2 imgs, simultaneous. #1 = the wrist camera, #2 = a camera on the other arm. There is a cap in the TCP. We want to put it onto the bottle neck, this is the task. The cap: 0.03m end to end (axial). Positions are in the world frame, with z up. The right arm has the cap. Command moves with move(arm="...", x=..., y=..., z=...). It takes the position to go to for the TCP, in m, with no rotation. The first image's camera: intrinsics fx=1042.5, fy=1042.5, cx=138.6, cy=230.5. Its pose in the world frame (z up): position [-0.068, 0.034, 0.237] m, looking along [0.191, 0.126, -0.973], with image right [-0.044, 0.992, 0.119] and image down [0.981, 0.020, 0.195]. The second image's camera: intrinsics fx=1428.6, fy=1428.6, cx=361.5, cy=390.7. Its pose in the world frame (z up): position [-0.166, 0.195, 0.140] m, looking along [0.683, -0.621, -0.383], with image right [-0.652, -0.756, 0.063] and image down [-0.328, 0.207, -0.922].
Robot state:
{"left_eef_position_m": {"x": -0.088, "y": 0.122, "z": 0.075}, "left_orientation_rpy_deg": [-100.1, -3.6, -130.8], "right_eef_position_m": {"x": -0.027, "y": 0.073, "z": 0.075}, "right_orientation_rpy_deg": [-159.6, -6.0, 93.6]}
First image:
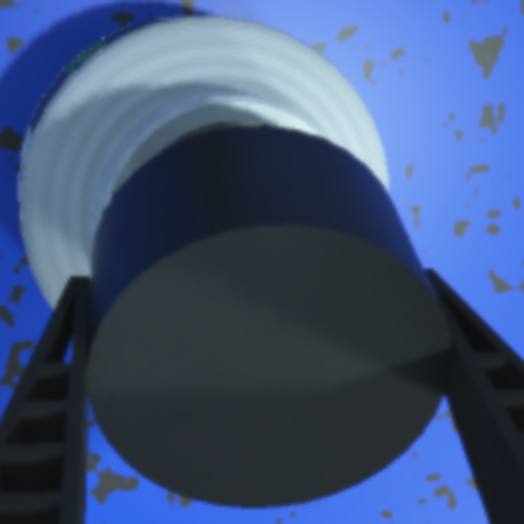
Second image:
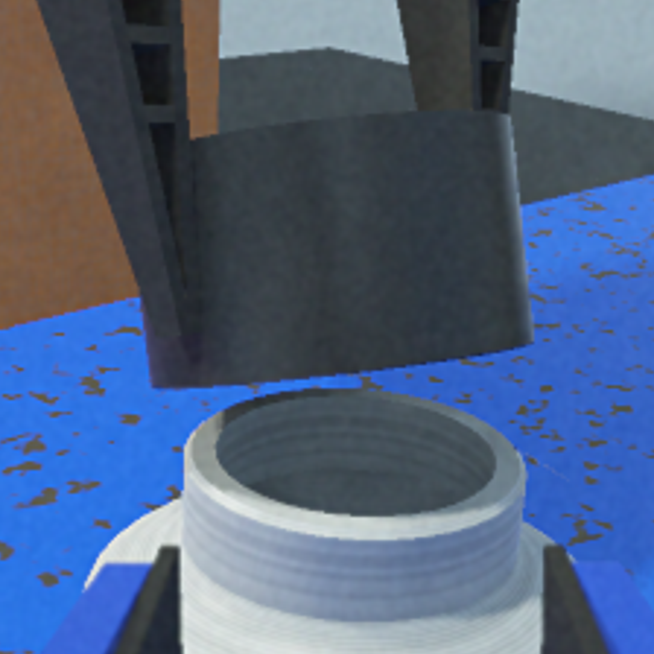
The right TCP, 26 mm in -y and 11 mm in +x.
move(arm="right", x=-0.016, y=0.047, z=0.075)
